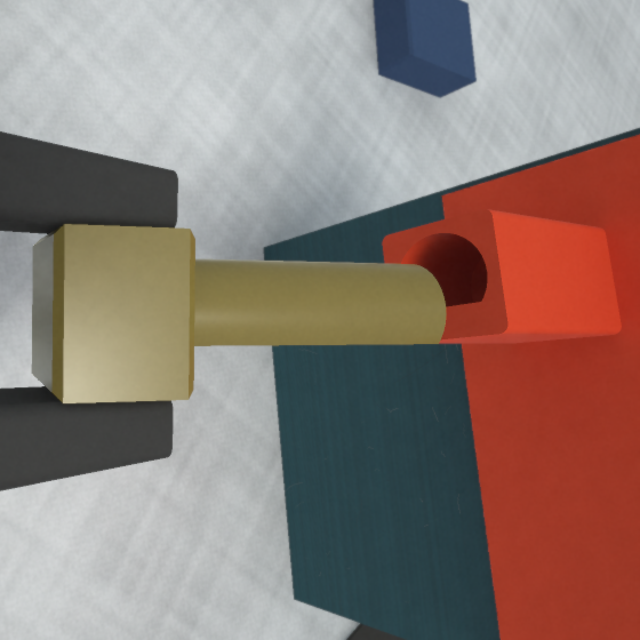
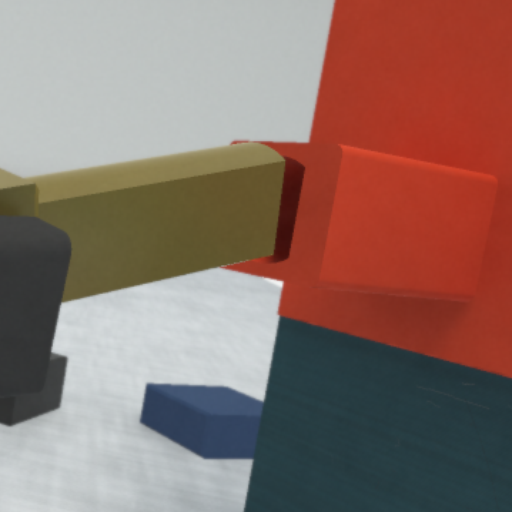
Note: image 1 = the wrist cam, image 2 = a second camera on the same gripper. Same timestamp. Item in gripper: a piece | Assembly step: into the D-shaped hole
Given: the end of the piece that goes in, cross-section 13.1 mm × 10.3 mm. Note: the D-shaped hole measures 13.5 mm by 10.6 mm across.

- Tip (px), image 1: [411, 313]
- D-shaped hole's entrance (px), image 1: [439, 280]
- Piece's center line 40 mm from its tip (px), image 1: [123, 311]
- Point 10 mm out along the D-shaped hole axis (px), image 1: [392, 276]
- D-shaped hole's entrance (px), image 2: [269, 209]
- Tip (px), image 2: [255, 199]
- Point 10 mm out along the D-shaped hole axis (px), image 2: [209, 200]
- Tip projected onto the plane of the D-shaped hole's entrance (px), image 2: [306, 206]
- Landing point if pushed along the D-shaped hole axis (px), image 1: [449, 314]
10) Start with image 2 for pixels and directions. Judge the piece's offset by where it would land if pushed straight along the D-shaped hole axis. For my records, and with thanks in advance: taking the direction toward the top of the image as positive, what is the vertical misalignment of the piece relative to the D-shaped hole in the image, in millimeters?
+1 mm
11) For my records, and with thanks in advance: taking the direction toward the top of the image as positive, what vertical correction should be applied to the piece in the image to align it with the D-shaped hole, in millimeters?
-1 mm
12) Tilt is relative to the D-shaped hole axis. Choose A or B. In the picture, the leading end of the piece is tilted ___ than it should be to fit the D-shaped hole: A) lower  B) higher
B
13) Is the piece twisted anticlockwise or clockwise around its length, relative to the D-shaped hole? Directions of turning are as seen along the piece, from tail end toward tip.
Clockwise
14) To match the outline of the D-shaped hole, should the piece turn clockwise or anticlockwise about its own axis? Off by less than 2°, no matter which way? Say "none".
Anticlockwise
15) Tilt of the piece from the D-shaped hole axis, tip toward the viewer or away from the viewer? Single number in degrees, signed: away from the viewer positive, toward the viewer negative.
-1
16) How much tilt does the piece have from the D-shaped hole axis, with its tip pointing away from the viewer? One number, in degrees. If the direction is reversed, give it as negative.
-1
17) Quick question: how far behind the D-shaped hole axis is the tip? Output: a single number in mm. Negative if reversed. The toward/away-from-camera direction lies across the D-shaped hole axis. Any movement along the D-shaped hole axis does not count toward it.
-5
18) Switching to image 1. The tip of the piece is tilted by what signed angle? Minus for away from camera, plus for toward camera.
+15°
